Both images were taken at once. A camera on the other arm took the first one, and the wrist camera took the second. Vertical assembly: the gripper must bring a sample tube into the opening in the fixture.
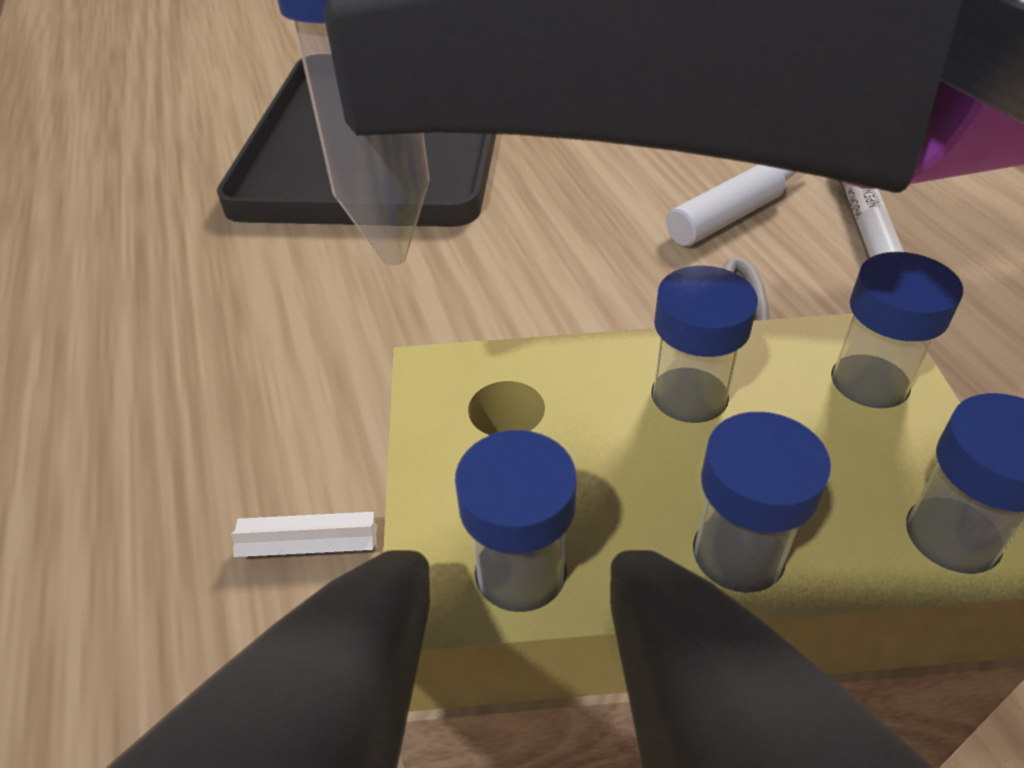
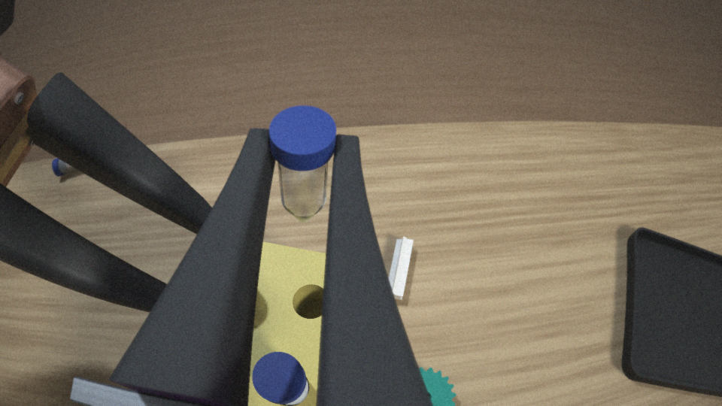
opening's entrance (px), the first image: (506, 408)
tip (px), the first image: (394, 259)
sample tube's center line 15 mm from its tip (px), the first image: (379, 173)
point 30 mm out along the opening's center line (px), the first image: (499, 291)
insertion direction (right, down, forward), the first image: [0.03, 0.70, 0.71]
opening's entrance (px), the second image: (310, 301)
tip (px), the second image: (304, 218)
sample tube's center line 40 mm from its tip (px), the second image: (302, 143)
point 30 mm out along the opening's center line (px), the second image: (302, 273)
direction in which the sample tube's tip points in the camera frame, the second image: [-0.11, 0.54, 0.83]
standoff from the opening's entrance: 40.2 mm
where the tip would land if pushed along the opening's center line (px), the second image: (314, 265)
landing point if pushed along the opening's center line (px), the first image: (423, 423)
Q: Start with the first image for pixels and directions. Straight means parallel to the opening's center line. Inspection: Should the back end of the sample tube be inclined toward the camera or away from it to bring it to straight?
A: The back end should be inclined 6° toward the camera.
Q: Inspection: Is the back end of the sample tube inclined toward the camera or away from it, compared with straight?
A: The back end is inclined 6° away from the camera.
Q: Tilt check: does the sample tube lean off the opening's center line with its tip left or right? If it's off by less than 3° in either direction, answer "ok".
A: ok
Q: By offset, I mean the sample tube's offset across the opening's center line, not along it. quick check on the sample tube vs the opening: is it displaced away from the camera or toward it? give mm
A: toward the camera, 1.4 mm
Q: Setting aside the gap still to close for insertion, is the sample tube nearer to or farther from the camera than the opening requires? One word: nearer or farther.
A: nearer
